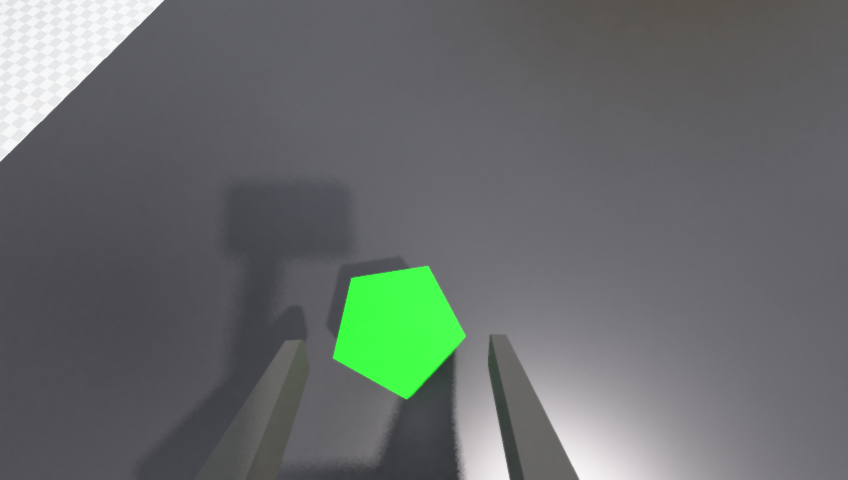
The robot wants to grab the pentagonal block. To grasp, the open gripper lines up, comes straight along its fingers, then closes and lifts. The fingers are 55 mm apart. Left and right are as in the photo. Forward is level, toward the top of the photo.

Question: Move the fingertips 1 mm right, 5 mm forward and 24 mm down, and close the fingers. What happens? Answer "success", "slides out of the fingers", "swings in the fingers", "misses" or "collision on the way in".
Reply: success
